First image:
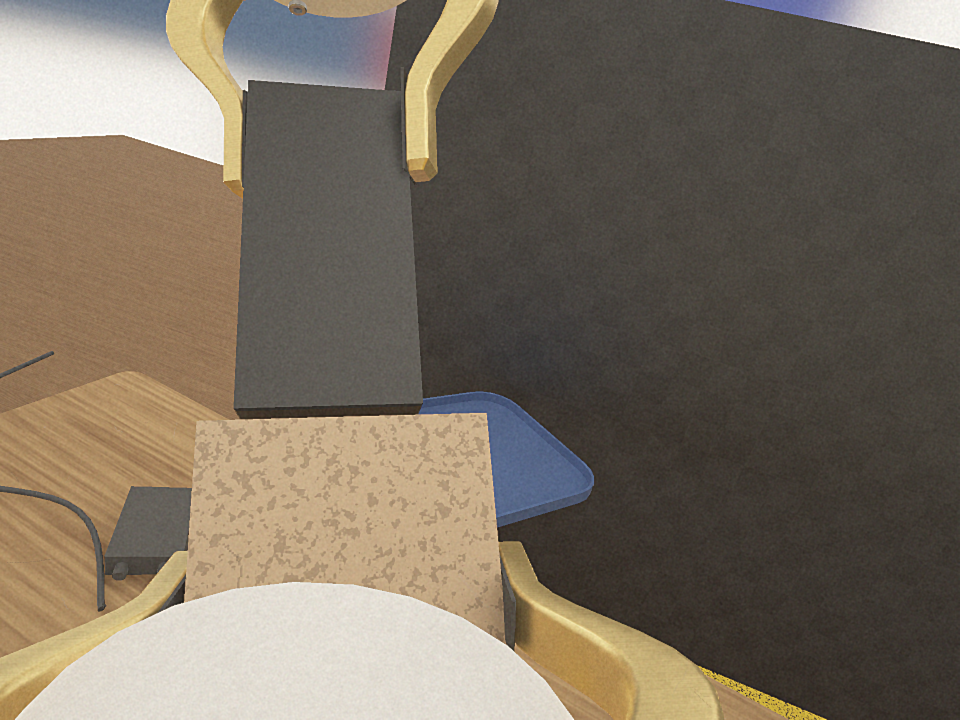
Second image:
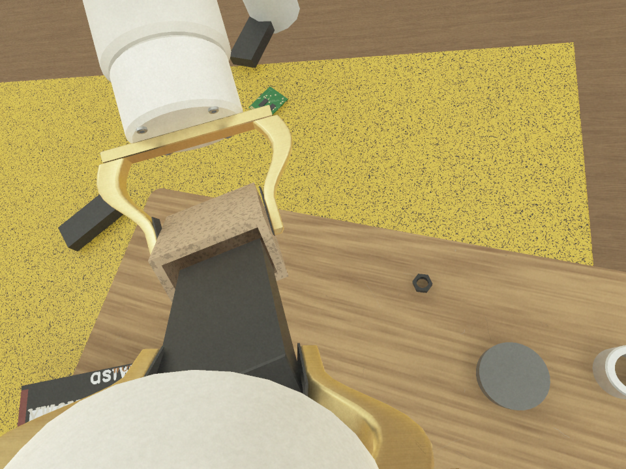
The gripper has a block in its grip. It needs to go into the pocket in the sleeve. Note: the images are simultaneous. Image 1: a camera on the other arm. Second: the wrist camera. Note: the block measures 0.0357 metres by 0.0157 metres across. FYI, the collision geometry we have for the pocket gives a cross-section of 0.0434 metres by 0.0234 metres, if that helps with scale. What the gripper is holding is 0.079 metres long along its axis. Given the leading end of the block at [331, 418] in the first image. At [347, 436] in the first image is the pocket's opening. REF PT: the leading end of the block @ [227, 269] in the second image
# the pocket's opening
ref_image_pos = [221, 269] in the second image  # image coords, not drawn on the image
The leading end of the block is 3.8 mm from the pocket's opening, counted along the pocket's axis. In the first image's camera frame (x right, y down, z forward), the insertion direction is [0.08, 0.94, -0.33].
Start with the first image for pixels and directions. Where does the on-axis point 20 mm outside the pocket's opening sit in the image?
[346, 345]
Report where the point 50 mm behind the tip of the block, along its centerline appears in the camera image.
[329, 208]
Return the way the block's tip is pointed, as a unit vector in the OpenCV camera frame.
[0.08, 0.94, -0.34]
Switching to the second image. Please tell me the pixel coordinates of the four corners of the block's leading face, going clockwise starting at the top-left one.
[181, 270], [259, 238], [271, 267], [196, 298]
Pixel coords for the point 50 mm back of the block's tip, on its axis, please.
[228, 337]
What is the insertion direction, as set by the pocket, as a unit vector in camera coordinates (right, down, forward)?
[-0.18, -0.36, 0.92]
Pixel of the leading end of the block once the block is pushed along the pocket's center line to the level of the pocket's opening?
[227, 265]
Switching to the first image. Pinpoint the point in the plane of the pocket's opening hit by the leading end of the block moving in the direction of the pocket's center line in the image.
[331, 436]
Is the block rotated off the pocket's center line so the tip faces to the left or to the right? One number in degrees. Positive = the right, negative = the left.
0
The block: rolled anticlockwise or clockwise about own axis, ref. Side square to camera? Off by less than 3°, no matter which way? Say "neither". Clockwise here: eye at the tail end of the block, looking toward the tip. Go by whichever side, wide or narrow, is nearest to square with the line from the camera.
neither
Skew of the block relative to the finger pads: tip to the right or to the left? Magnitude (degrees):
right, 5°
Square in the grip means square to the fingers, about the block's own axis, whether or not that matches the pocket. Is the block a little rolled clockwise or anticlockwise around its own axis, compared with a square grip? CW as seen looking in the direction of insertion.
anticlockwise
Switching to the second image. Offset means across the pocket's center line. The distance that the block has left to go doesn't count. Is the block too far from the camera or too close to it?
Too close to the camera, by 2 mm.
